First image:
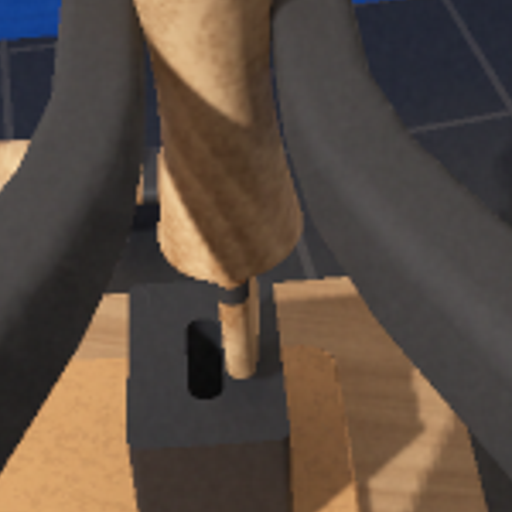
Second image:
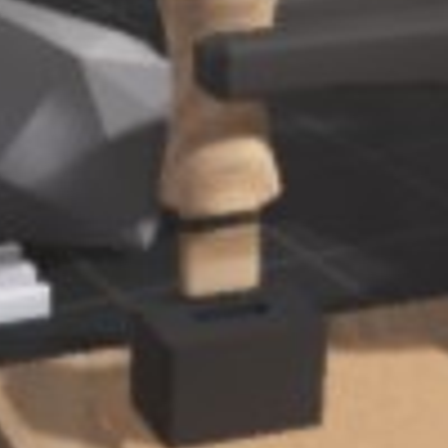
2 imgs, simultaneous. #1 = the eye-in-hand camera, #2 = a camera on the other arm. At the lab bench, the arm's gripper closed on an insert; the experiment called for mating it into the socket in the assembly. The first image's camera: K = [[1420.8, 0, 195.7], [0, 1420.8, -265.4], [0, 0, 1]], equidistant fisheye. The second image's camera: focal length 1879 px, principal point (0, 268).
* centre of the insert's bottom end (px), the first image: (244, 342)
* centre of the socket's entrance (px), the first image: (204, 358)
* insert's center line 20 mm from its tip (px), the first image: (225, 179)
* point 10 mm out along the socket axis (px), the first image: (197, 285)
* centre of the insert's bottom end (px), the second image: (219, 287)
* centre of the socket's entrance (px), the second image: (229, 312)
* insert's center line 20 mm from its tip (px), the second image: (218, 153)
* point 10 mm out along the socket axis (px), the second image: (231, 244)
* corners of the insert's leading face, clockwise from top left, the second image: (180, 288), (252, 277), (258, 286), (185, 297)
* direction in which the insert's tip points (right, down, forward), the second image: [0.06, 0.89, 0.46]
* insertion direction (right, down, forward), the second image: [0.02, 0.91, 0.41]
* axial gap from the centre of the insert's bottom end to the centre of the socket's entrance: 0.0019 m
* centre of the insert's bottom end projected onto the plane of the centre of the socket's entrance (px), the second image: (218, 300)
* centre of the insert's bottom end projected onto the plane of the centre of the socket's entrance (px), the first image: (245, 356)
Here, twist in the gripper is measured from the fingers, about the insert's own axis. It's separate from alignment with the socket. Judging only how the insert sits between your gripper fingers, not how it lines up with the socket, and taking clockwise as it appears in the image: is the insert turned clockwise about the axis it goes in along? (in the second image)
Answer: Yes
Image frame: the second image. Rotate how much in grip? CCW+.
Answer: +6°
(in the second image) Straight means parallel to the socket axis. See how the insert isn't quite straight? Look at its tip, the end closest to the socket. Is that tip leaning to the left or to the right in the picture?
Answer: Right
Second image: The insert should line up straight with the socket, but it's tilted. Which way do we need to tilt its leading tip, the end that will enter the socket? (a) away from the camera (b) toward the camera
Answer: b
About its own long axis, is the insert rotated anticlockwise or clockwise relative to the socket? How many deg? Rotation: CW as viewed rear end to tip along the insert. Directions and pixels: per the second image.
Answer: clockwise, 6 degrees
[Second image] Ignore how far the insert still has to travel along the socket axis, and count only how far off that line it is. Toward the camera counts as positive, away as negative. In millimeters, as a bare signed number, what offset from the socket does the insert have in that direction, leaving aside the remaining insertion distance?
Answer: -3.7
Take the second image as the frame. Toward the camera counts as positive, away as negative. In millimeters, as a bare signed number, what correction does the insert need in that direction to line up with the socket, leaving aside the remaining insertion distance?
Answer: 3.7
